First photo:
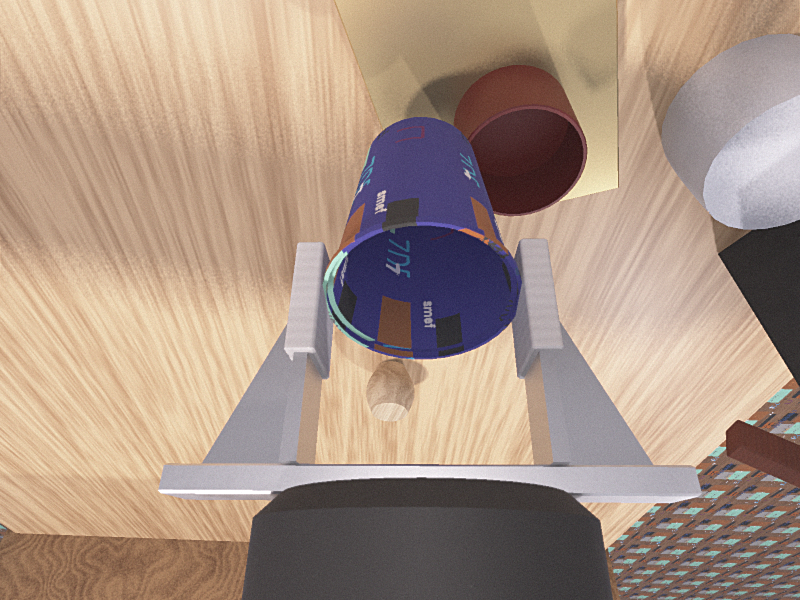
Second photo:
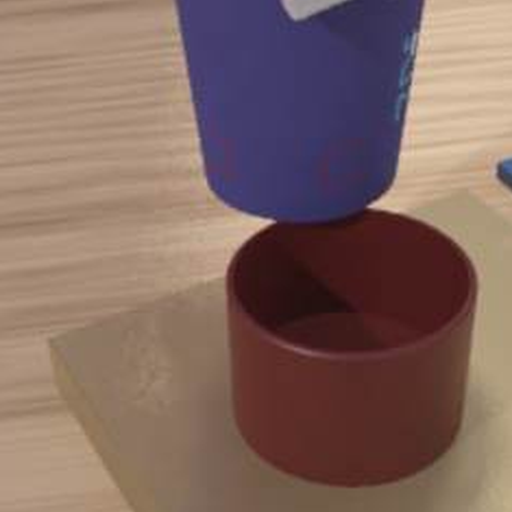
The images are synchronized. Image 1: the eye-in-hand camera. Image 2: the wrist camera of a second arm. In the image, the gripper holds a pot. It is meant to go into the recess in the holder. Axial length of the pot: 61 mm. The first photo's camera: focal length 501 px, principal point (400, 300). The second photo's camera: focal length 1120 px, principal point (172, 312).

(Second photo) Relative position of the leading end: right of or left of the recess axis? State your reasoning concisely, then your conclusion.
Leading end at (300, 168), recess at (349, 275)
Gap along the axis ≈ 1.0 mm
Pushed straight in, it lands at (300, 172)
Its miss has a component of 50.3 px left
Scale that way ≈ 5.51 px/mm
Offset = 50.3 / 5.51 = 9.1 mm
Answer: left

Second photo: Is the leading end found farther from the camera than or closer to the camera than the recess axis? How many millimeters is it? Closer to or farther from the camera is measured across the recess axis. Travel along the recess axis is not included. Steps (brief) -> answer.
The second photo: leading end at (300, 168), recess at (349, 275)
The first photo: leading end at (420, 168), recess at (521, 166)
Let g be the gap along the axis, d the offset away from the second photo's camera, and s the offset to the right in the second photo
s ≈ -9.1 mm
In the second photo it looks 20.5 mm out along the axis: 0.8 g + 0.6 d + 0.02 s = 20.5
In the first photo it looks -9.5 mm out along the axis: 0.56 g - 0.49 d - 0.67 s = -9.5
Solving: g = 1.1 mm, d = 33.0 mm
Answer: 33.0 mm farther

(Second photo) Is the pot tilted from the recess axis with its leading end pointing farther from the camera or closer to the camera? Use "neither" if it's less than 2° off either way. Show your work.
If it were straight, the pot would be seen about 58° from end-on
It's seen about 58° from end-on
Its back end leans 58 - 58 = 0°
Answer: neither

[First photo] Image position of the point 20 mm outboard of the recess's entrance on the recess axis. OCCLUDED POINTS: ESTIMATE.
(531, 201)

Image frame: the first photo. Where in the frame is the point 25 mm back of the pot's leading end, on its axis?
(420, 214)

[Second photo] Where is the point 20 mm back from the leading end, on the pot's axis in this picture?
(299, 74)

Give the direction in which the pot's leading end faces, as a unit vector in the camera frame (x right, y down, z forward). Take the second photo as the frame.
[0.08, 0.78, 0.63]

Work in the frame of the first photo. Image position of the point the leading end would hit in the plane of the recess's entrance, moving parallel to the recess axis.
(420, 167)
